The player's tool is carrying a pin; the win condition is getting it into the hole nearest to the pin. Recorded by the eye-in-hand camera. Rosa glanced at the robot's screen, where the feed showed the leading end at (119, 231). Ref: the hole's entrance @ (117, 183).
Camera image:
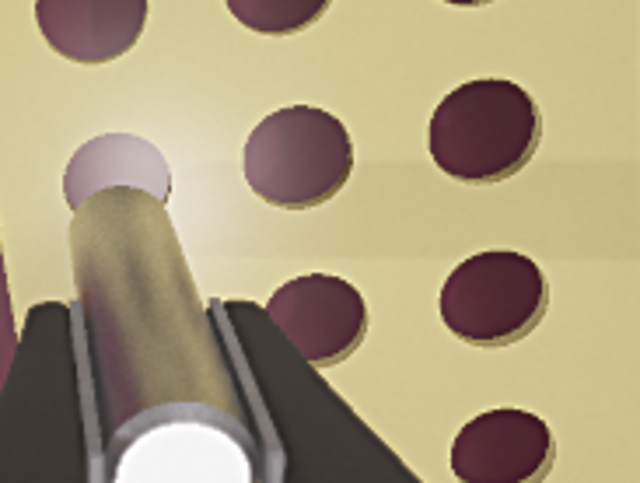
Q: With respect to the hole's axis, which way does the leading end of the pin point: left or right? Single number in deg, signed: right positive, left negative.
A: -2.2

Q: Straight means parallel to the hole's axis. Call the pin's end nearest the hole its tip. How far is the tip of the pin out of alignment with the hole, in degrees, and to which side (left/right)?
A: 2.2 degrees, left

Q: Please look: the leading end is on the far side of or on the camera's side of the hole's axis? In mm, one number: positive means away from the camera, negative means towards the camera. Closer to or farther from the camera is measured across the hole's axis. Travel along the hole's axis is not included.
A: 3

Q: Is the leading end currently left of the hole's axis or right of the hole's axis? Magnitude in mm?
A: 1 mm left
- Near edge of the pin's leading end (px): (113, 192)
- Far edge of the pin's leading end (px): (125, 269)
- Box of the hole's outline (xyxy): [63, 132, 171, 233]
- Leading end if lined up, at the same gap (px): (120, 204)
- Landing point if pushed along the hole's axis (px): (116, 209)
